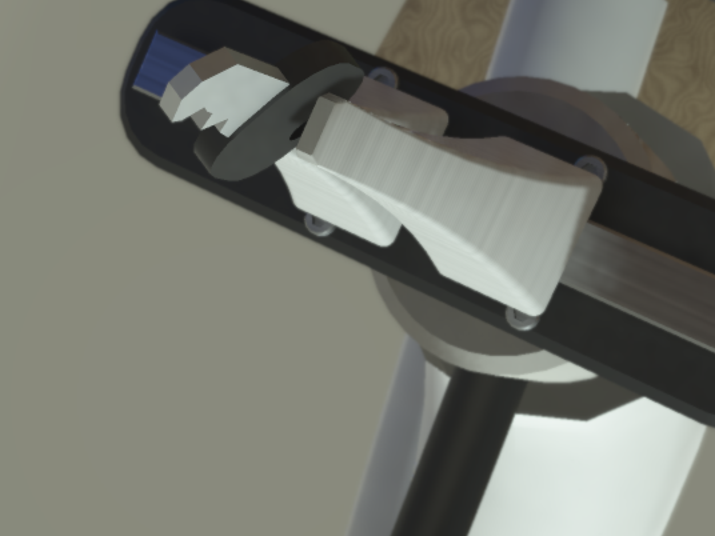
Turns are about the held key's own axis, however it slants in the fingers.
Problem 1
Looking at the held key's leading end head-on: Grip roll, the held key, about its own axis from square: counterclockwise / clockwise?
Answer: Clockwise

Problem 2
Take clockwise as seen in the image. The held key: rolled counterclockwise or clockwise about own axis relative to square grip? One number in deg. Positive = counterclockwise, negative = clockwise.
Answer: -28

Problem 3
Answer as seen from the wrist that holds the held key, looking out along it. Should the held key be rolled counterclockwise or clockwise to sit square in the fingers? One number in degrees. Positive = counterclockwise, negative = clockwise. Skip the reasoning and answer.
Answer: -28
